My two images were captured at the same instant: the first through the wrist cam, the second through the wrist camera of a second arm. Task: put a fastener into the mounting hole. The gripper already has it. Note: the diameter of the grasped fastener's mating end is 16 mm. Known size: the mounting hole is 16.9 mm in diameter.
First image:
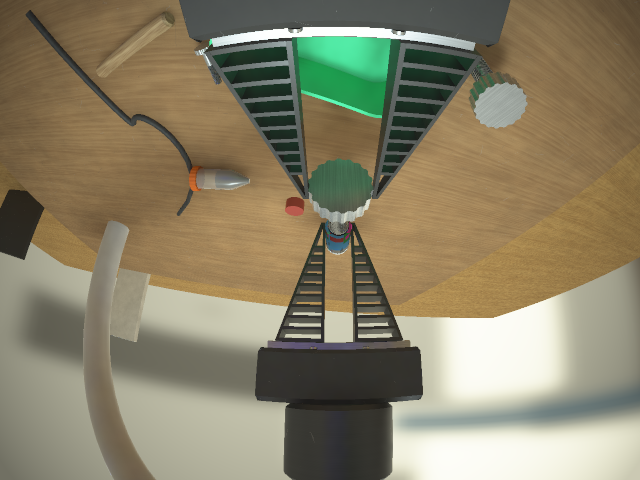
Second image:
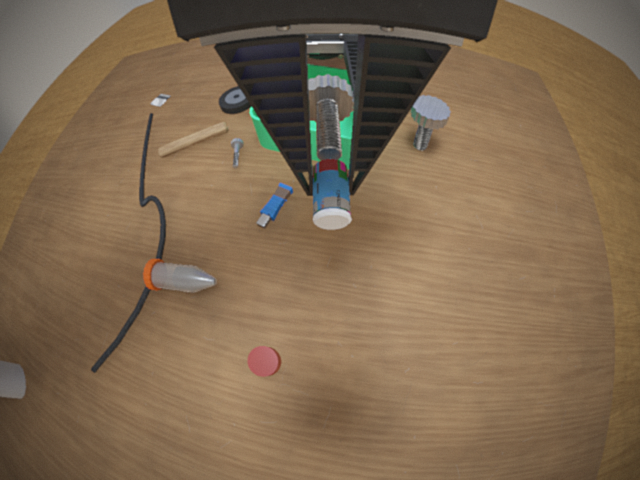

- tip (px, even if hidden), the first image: x=338, y=225
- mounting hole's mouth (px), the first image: x=338, y=226
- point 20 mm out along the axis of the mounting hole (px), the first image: x=339, y=213
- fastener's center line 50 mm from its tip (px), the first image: x=340, y=190
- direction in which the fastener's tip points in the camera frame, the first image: [0.03, 0.37, 0.93]
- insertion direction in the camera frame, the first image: [0.04, 0.41, 0.91]
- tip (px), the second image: x=329, y=155
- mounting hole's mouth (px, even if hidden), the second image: x=330, y=168
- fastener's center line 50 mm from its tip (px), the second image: x=326, y=101
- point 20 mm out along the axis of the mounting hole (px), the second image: x=328, y=144
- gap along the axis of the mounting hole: 7.9 mm
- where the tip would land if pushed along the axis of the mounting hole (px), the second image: x=329, y=165
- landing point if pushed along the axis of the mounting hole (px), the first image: x=338, y=230
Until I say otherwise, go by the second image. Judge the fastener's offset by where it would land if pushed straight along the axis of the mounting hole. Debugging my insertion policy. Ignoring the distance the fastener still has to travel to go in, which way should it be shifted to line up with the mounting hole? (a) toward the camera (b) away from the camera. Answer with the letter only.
b
